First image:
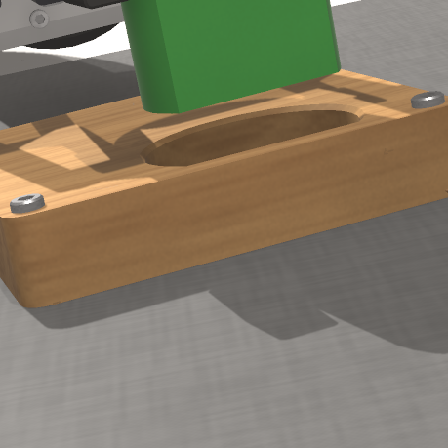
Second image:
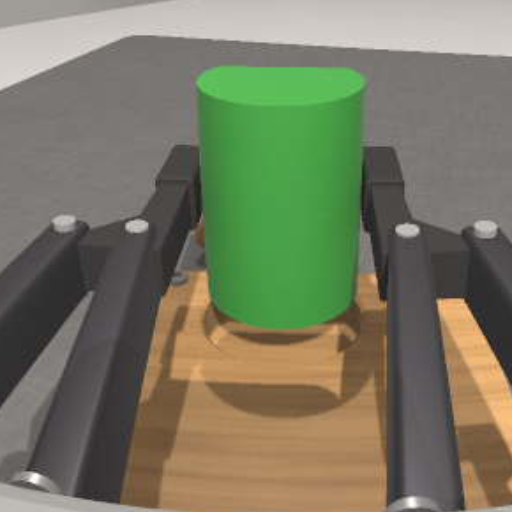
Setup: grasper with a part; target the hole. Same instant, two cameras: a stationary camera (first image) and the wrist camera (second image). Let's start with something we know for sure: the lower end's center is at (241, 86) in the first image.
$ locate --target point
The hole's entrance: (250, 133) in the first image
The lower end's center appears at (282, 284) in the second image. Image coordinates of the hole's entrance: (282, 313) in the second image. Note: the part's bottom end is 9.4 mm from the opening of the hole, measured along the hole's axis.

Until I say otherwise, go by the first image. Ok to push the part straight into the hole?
Yes. It's lined up and straight, so push it straight in.
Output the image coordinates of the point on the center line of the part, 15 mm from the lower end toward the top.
(226, 9)
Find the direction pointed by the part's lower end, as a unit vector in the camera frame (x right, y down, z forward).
[0.21, 0.93, 0.32]
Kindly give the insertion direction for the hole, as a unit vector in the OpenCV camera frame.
[0.20, 0.93, 0.32]
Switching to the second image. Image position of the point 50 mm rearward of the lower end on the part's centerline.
(280, 104)
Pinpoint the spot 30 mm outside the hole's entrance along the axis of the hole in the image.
(280, 217)
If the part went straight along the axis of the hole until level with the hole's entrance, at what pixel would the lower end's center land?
(283, 313)
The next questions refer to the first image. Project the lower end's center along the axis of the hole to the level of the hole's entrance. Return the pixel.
(249, 134)
